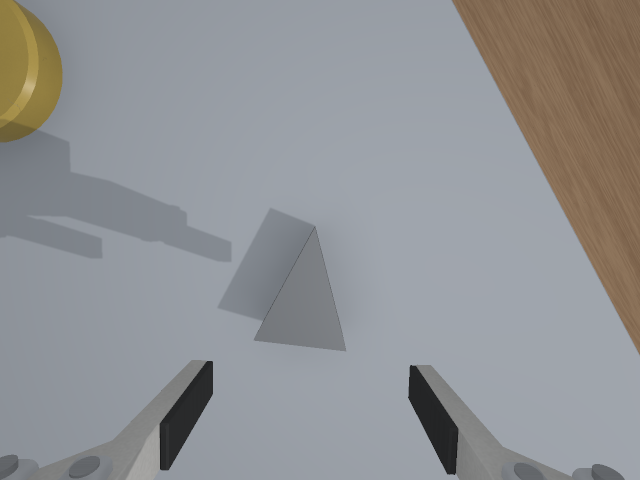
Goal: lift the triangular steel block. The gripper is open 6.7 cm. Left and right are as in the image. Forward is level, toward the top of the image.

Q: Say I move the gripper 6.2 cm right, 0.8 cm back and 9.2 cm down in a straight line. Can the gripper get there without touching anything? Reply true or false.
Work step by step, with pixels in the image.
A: Path of the gripper's tip: (311, 379) to (409, 316)
Height above the table: 10.3 cm to 1.1 cm
After 8.5 cm, a finger hits the triangular steel block at (334, 333).
Answer: false
